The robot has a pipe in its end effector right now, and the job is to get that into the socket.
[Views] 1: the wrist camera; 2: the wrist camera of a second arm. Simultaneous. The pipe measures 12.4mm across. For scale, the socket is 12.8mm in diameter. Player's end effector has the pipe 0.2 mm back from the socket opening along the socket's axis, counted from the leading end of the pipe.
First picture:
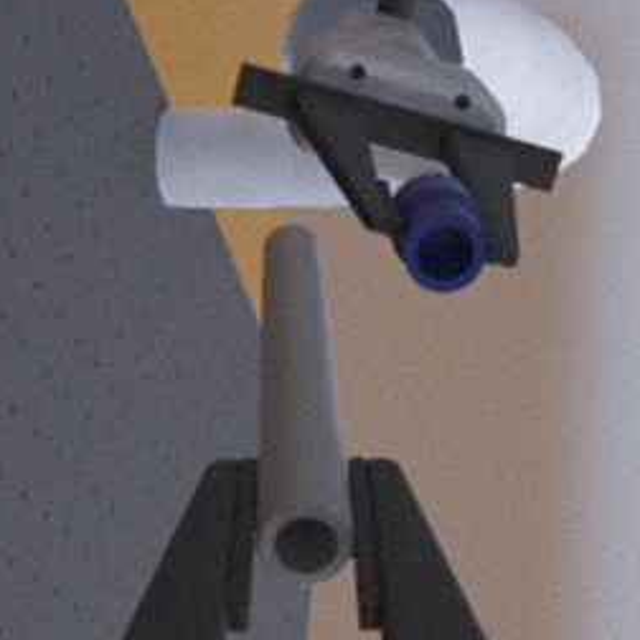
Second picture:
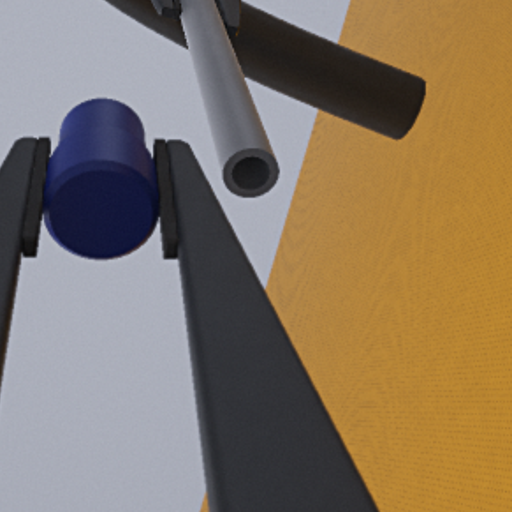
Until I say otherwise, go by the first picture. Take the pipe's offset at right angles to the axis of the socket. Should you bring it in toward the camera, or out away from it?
Out away from it
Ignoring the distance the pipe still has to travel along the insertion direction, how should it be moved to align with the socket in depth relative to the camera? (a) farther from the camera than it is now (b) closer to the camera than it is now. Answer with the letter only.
a
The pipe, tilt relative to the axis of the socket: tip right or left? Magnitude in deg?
left, 0.7°
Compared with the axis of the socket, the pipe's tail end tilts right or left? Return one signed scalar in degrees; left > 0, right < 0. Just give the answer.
-0.7
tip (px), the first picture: [291, 251]
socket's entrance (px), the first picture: [445, 253]
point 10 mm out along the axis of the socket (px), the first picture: [450, 268]
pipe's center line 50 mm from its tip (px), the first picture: [295, 336]
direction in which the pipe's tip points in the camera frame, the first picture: [-0.05, -0.39, 0.92]
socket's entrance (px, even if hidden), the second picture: [102, 137]
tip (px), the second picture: [250, 173]
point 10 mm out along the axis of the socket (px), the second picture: [102, 116]
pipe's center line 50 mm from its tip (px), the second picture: [220, 80]
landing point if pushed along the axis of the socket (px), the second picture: [251, 173]
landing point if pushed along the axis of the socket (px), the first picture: [291, 251]
